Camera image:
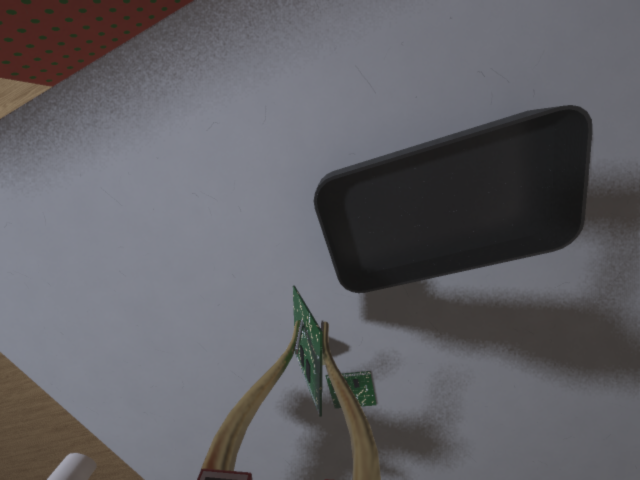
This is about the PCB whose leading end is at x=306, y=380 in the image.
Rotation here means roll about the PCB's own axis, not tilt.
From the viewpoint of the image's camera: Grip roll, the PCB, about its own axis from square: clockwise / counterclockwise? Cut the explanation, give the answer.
counterclockwise
